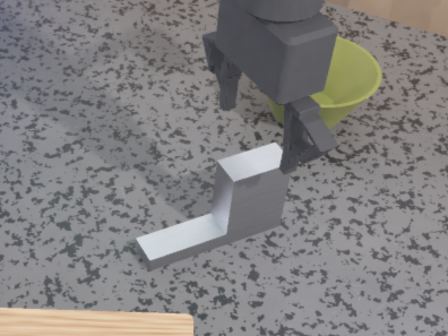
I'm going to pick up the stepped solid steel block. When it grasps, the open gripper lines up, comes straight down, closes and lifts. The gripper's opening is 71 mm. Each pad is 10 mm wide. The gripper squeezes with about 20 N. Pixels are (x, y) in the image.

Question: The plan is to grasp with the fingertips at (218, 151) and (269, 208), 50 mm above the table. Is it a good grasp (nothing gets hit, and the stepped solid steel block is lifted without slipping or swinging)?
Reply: Yes.
